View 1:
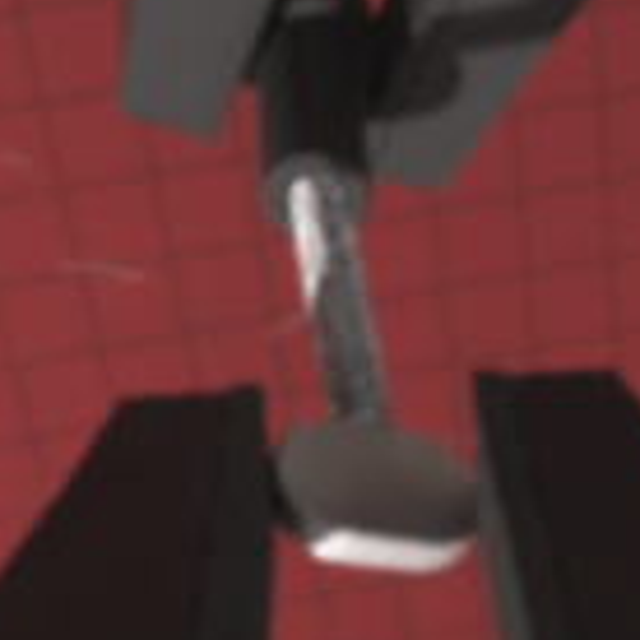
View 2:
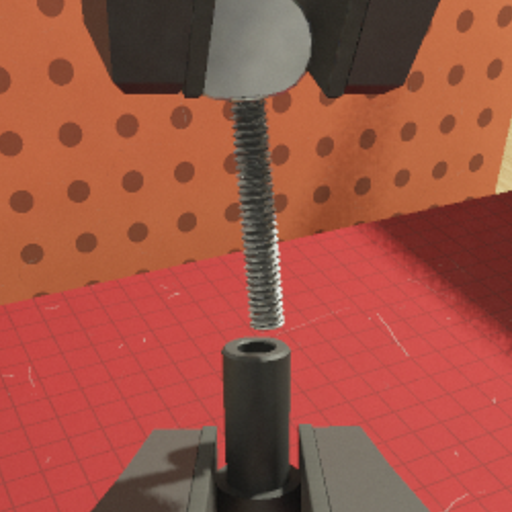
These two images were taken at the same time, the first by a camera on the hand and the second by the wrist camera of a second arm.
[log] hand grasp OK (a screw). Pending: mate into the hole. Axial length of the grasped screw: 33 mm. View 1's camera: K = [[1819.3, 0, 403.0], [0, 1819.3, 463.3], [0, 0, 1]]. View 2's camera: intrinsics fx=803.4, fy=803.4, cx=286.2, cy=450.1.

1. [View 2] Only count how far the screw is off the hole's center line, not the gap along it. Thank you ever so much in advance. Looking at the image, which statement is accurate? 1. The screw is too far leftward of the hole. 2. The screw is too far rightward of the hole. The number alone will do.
2

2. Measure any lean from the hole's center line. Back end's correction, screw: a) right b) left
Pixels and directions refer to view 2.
a

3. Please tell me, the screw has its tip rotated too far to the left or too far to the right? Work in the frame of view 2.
Too far to the right.

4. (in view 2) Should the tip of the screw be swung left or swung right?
It should be swung left.

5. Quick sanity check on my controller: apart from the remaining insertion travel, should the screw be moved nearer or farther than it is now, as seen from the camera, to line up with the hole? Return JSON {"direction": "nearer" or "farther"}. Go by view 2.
{"direction": "farther"}
